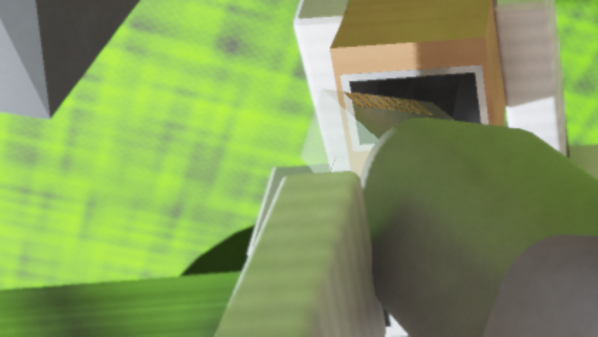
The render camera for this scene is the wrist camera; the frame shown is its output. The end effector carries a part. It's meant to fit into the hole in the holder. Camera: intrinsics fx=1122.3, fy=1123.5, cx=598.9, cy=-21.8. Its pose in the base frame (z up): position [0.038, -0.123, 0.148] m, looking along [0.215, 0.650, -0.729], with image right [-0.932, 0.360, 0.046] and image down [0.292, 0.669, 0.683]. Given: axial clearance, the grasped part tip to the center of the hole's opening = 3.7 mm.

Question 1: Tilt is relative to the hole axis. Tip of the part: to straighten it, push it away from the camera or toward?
Toward
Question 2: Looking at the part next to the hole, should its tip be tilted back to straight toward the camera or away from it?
Its tip should be tilted back toward the camera.
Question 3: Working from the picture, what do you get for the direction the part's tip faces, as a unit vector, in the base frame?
[0.63, 0.09, -0.77]
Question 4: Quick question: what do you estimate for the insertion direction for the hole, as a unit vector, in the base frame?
[0.11, 0.34, -0.94]
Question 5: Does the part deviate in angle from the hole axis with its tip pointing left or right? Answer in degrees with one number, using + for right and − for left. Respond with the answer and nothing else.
-31.9
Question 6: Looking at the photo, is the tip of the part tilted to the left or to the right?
To the left.
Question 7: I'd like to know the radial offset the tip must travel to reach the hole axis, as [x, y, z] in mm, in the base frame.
[-3.8, 1.6, 0.1]
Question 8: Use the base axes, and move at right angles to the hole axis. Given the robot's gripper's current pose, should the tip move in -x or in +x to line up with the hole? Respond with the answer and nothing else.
-x
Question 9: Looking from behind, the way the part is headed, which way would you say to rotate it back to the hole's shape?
Counterclockwise.
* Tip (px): (367, 128)
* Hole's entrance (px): (416, 108)
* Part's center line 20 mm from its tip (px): (476, 226)
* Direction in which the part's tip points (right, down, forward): [-0.59, -0.28, 0.76]
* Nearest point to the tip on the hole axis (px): (411, 128)
